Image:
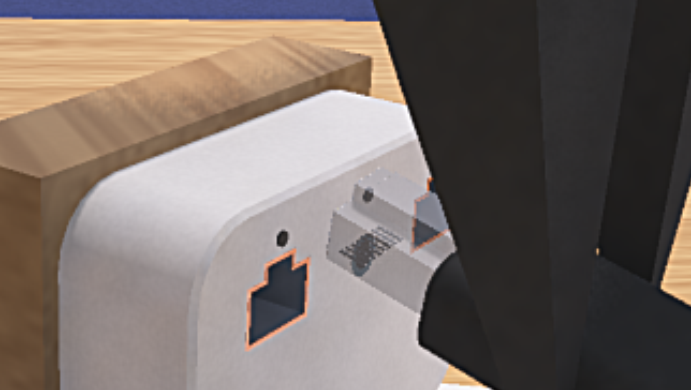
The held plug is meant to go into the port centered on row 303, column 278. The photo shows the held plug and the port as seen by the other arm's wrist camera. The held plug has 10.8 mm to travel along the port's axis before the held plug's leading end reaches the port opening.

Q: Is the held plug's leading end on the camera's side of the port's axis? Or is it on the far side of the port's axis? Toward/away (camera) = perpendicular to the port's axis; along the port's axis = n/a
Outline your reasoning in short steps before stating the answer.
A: Tip at x=359, y=213, port at x=278, y=303
Gap along the axis ≈ 10.8 mm
Pushed straight in, it lands at x=281, y=192
Its miss has a component of 28.6 px towards the camera
Scale that way ≈ 4.3 px/mm
Offset = 28.6 / 4.3 = 6.7 mm
Answer: Camera's side

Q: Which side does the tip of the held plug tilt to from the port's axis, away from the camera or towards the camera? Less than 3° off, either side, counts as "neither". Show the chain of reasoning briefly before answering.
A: If it were straight, the held plug would be seen about 62° from end-on
It's seen about 64° from end-on
Its back end leans 64 - 62 = 2° away from the camera, so its tip points towards the camera
Answer: neither

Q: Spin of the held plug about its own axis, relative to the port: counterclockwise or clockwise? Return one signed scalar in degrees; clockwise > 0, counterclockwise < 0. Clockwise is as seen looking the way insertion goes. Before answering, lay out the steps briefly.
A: Across its tip, its midline runs from x=354, y=244 to x=365, y=182
Matched to the port, that would run from x=350, y=246 to x=369, y=180
So it's rolled about 9° counterclockwise
Answer: -9

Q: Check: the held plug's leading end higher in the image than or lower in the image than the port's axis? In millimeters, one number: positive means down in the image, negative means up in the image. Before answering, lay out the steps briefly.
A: Tip at x=359, y=213, port at x=278, y=303
Gap along the axis ≈ 10.8 mm
Pushed straight in, it lands at x=281, y=192
Its miss has a component of 107.2 px up in the image
Scale that way ≈ 8.38 px/mm
Offset = 107.2 / 8.38 = 12.8 mm
Answer: -12.8
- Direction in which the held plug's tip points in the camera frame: [-0.78, -0.45, 0.45]
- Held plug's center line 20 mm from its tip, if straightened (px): x=518, y=257
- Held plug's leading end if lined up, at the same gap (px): x=354, y=327
